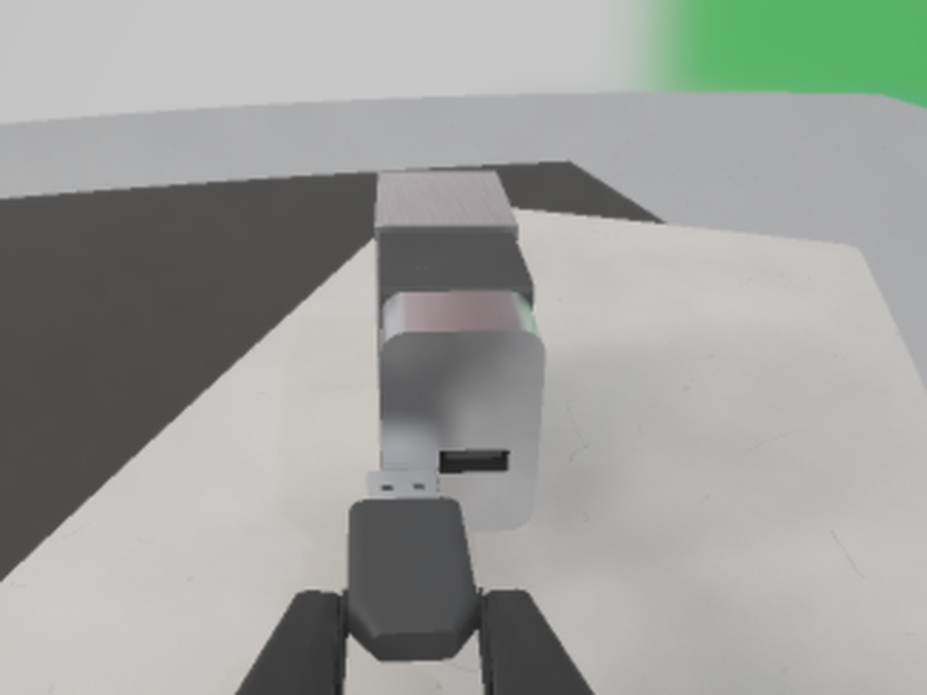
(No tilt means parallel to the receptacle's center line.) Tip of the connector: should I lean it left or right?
Right.
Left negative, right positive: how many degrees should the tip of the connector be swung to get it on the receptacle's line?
1.9°
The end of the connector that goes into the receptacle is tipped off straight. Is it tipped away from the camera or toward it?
away
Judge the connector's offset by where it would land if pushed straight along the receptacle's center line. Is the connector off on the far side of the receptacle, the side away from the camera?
Yes
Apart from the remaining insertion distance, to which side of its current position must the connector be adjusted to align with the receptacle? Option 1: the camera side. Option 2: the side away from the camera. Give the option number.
1
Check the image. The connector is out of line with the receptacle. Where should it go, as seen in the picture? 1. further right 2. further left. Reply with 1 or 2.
1
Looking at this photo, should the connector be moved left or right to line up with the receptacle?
It should be moved right.
